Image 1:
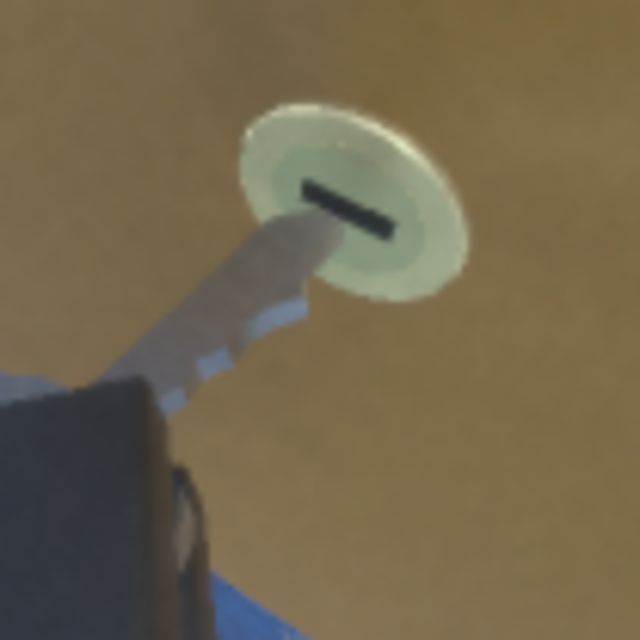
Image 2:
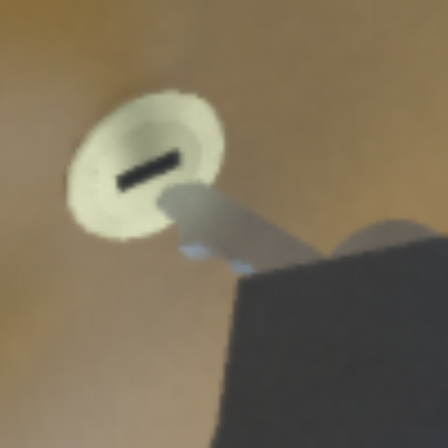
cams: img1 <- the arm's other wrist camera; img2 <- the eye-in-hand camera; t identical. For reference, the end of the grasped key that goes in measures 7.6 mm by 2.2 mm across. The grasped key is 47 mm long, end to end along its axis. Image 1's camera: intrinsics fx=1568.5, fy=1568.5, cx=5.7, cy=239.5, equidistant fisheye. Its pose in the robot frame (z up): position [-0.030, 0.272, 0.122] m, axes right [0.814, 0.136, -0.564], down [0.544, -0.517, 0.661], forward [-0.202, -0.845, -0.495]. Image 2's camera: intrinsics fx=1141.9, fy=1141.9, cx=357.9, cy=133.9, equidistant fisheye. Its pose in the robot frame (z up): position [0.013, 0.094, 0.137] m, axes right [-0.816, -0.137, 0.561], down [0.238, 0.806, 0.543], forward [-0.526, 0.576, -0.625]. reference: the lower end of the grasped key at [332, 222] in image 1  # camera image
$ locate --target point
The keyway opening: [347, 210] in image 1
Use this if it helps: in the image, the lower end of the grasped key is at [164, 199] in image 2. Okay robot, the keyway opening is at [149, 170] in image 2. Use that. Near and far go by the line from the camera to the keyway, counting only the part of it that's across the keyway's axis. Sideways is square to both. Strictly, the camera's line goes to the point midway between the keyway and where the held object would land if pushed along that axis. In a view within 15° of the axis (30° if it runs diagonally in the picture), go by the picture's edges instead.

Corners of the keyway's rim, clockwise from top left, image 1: [304, 175], [397, 221], [390, 244], [299, 198]
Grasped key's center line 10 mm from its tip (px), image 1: [245, 306]
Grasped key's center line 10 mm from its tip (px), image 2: [221, 235]
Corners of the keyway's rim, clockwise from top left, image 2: [114, 175], [179, 147], [182, 165], [118, 193]
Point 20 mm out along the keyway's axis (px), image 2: [235, 280]
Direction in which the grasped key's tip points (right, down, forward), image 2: [-0.72, -0.35, 0.60]
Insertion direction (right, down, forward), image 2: [-0.56, -0.54, 0.63]
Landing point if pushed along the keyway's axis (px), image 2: [151, 182]
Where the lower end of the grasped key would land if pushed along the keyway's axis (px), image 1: [351, 194]
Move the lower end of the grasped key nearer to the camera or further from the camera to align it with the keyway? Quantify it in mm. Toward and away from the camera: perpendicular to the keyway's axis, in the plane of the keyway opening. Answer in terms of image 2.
Nearer, 1.8 mm
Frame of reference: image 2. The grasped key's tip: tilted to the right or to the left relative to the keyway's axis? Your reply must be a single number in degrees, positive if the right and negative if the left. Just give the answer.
-14
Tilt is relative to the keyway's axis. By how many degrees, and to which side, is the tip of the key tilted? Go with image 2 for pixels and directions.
14° to the left
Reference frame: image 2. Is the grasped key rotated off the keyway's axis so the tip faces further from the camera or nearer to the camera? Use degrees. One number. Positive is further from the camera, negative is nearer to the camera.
+3
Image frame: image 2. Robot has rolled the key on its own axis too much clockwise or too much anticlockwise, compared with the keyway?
anticlockwise
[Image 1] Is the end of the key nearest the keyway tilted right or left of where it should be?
right
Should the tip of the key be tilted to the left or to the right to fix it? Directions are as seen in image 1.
The tip should be tilted to the left.
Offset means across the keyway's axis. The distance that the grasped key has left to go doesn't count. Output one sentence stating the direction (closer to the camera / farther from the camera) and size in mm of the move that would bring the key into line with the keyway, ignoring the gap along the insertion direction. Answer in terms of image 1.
Move it 1.9 mm farther from the camera.
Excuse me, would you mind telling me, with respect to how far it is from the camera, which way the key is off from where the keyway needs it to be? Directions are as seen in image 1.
Too near the camera
